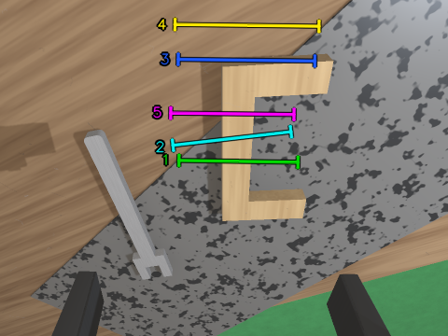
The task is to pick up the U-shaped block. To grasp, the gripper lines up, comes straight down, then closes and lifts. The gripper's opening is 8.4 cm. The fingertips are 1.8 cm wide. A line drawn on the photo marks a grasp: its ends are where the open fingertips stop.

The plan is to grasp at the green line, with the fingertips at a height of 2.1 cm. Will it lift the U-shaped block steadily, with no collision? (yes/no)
no
